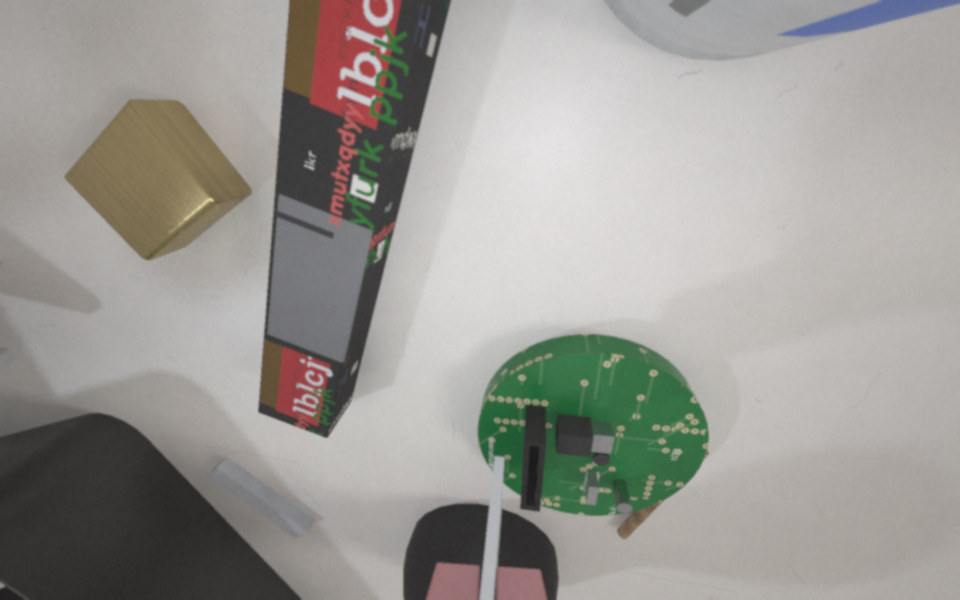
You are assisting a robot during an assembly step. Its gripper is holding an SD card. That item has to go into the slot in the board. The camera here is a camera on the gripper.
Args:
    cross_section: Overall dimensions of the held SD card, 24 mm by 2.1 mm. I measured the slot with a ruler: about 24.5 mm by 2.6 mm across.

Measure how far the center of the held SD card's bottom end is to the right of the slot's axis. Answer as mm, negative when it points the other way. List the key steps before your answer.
Leading end at [498, 490], slot at [532, 478]
Gap along the axis ≈ 13.7 mm
Pushed straight in, it lands at [503, 443]
Its miss has a component of 31.2 px to the left
Scale that way ≈ 3.74 px/mm
Offset = 31.2 / 3.74 = 8.3 mm
=> -8.3
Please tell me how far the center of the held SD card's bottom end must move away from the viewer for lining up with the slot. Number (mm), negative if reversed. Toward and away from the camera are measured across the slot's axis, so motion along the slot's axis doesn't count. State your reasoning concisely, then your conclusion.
Leading end at [498, 490], slot at [532, 478]
Gap along the axis ≈ 13.7 mm
Pushed straight in, it lands at [503, 443]
Its miss has a component of 31.1 px toward the viewer
Scale that way ≈ 2.57 px/mm
Offset = 31.1 / 2.57 = 12.1 mm
=> +12.1
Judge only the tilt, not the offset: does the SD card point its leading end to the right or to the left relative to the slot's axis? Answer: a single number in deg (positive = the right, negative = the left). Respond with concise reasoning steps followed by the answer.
Leading end at [498, 490]
20 mm back along its center line: [489, 591]
If it were straight, that would be at [486, 588]
The difference has a component of 2.8 px to the right
At about 5.46 px/mm, that's 2.8 / 5.46 = 0.5 mm
Its rear end leans asin(0.5 / 20) = 1° that way, so its leading end points to the left
=> -1
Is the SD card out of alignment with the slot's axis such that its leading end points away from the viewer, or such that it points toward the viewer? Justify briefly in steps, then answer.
Leading end at [498, 490]
20 mm back along its center line: [489, 591]
If it were straight, that would be at [486, 588]
The difference has a component of 2.1 px away from the viewer
At about 2.91 px/mm, that's 2.1 / 2.91 = 0.7 mm
Its rear end leans asin(0.7 / 20) = 2° that way, so its leading end points toward the viewer
=> toward
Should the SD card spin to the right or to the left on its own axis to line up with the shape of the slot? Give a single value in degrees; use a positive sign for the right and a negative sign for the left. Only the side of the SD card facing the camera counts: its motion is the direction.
-1
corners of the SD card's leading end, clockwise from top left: [494, 455], [504, 456], [500, 521], [492, 520]
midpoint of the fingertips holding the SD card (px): [487, 583]
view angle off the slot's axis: 52°
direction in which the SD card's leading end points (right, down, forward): [0.12, -0.48, 0.87]
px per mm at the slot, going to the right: 3.7
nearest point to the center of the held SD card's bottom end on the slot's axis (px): [530, 527]
